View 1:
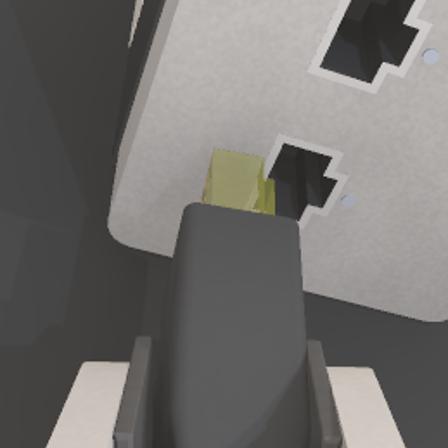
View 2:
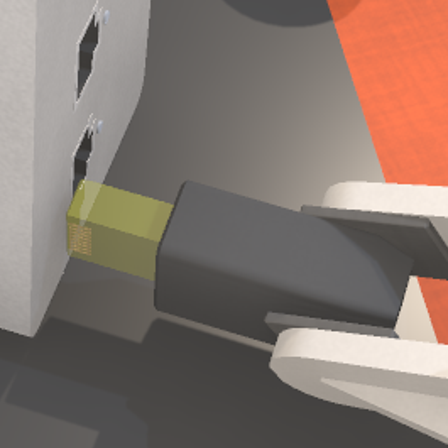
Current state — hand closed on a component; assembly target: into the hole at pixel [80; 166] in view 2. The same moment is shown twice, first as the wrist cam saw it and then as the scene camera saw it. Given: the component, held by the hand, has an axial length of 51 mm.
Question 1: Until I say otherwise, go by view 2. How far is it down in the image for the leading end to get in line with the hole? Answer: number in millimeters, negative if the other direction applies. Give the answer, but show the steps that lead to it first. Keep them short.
Leading end at (73, 217), hole at (80, 166)
Gap along the axis ≈ 1.9 mm
Pushed straight in, it lands at (61, 213)
Its miss has a component of 50.5 px down in the image
Scale that way ≈ 6.65 px/mm
Offset = 50.5 / 6.65 = 7.6 mm
So: -7.6
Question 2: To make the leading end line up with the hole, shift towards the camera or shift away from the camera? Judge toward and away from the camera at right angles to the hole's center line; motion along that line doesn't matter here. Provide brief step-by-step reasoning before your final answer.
View 2: leading end at (73, 217), hole at (80, 166)
View 1: leading end at (229, 185), hole at (291, 183)
Let g be the gap along the axis, d the offset away from view 2's camera, and s the offset downward in view 2
s ≈ 7.6 mm
In view 2 it looks 1.1 mm out along the axis: 0.98 g + 0.19 d = 1.1
In view 1 it looks -0.2 mm out along the axis: 0.63 g + 0.76 d + 0.19 s = -0.2
Solving: g = 1.8 mm, d = -3.7 mm
So: away
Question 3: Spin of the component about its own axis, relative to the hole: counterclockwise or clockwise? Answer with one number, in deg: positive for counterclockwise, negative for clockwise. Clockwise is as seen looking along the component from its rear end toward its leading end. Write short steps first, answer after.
Across its leading end, its midline runs from (63, 241) to (82, 193)
Matched to the hole, that would run from (63, 238) to (82, 196)
So it's rolled about 7° counterclockwise
So: 7
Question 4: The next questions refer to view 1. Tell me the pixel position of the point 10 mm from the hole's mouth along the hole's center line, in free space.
(294, 232)
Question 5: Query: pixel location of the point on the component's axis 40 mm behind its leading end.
(225, 432)
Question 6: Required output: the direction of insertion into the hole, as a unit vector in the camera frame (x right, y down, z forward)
[-0.01, -0.72, 0.69]
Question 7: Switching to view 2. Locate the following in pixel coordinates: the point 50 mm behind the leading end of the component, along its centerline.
(394, 311)
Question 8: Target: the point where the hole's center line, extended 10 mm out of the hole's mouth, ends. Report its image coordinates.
(142, 184)
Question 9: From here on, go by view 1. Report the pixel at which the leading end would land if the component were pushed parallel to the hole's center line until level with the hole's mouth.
(229, 177)
